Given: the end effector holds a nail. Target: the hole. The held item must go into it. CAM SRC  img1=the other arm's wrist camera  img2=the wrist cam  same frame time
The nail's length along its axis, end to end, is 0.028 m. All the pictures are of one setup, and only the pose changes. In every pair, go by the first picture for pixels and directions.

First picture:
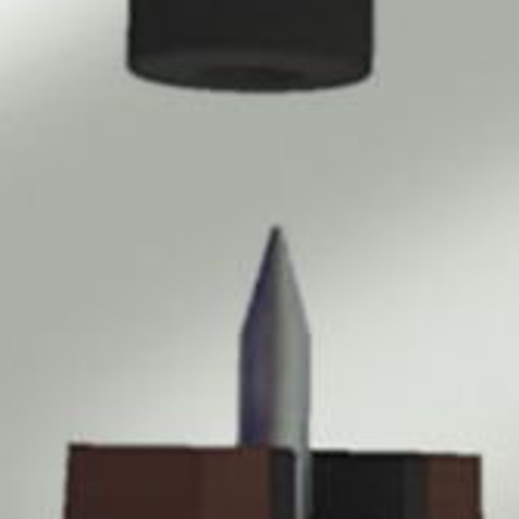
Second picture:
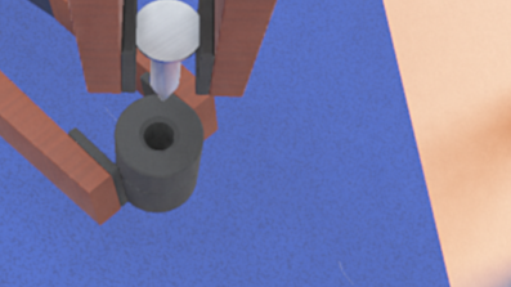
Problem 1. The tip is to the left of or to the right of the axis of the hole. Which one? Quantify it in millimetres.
Right, 2.3 mm

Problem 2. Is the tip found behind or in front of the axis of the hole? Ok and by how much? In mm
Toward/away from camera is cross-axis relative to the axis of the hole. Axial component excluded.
In front, 1.7 mm
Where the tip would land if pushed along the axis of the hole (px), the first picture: (279, 72)

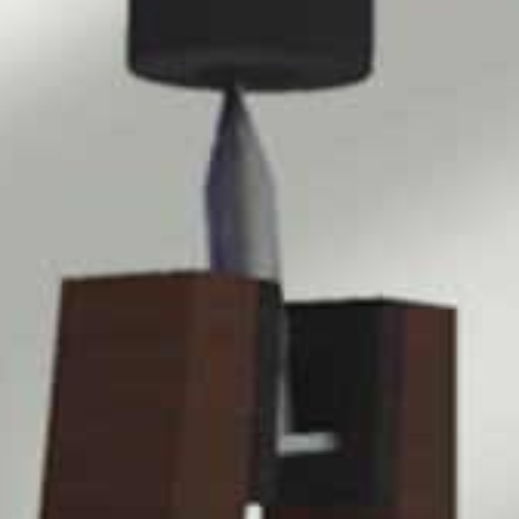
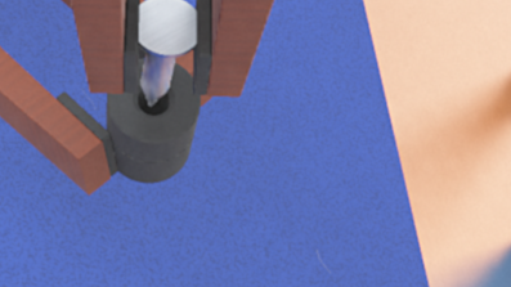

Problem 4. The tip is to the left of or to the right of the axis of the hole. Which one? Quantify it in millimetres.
Left, 1.3 mm

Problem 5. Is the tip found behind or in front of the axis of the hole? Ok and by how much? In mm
Behind, 0.5 mm
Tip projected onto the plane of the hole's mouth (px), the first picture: (231, 76)

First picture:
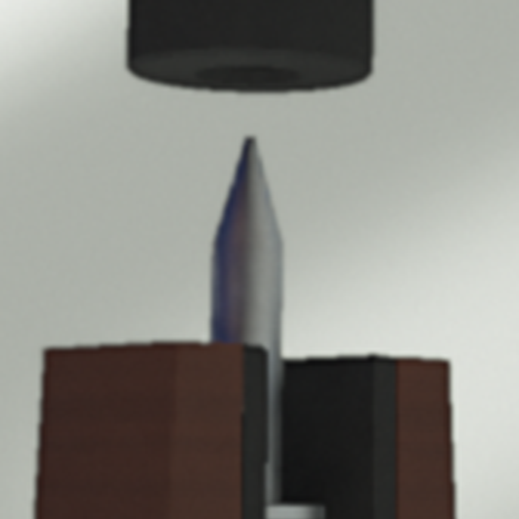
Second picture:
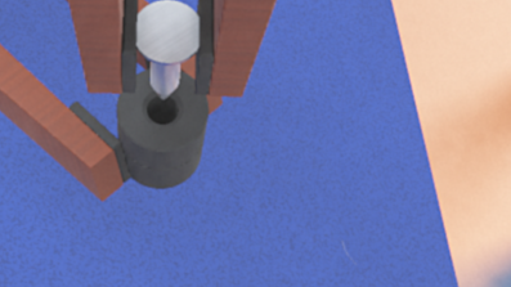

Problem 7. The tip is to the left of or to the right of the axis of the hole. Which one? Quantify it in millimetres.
Right, 0.2 mm

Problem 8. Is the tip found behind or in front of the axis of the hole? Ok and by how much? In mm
In front, 0.2 mm
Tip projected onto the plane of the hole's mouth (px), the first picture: (251, 74)
